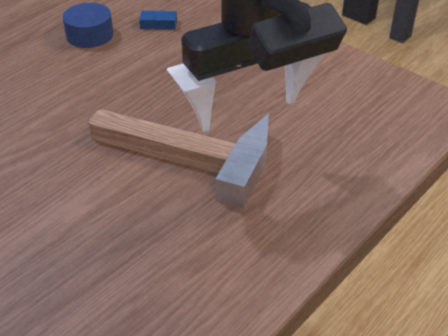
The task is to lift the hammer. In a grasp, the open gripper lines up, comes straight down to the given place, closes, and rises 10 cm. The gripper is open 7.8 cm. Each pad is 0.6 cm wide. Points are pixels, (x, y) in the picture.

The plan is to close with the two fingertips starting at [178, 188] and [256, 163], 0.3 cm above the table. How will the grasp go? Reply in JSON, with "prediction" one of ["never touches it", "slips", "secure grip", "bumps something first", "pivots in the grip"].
{"prediction": "bumps something first"}
